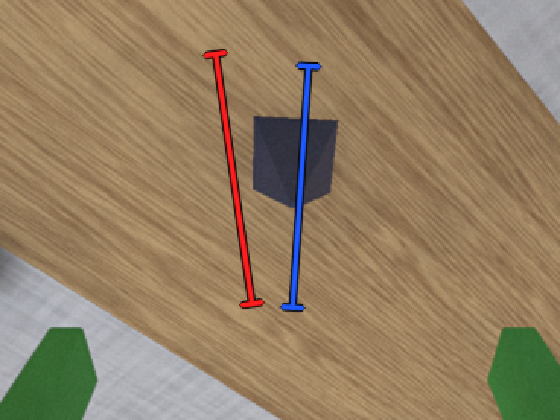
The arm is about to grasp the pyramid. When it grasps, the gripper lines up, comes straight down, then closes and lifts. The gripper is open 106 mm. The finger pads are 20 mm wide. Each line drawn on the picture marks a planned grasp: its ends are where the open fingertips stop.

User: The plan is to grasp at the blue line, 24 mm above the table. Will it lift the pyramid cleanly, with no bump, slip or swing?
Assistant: Yes.
